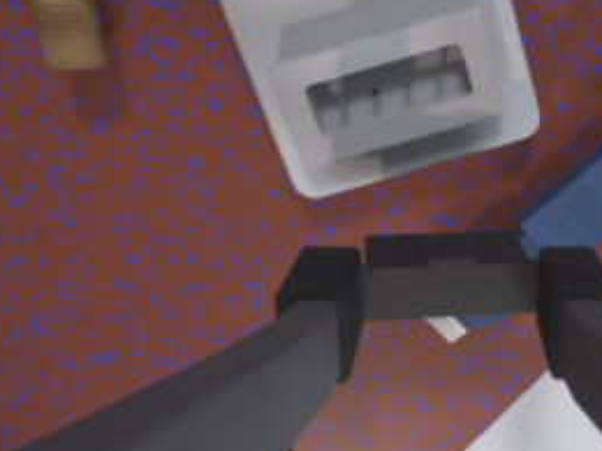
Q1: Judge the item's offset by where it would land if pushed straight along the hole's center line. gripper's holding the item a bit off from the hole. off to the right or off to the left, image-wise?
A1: to the right
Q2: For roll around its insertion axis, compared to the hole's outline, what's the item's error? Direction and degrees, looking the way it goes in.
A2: Clockwise 17°
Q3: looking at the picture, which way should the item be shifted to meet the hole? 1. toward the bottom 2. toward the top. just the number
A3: 2
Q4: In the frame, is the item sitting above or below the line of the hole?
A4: Below
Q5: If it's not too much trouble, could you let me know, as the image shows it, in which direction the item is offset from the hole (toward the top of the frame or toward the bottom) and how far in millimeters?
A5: Toward the bottom of the frame, 28.3 mm
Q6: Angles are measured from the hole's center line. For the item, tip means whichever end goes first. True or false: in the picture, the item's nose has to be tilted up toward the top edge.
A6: False
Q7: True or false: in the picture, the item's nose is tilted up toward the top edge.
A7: True
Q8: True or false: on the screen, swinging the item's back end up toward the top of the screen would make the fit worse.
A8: False
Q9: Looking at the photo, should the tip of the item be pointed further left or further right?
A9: It should be pointed further right.
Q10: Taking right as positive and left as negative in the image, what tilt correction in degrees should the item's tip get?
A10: 6°
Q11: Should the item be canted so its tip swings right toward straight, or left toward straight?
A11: Right
